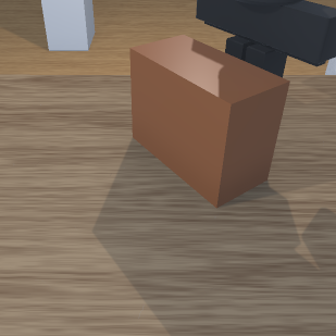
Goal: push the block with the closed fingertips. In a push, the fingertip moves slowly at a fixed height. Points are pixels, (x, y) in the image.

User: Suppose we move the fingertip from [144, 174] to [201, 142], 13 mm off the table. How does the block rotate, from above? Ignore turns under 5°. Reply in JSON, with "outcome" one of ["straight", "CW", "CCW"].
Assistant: {"outcome": "straight"}
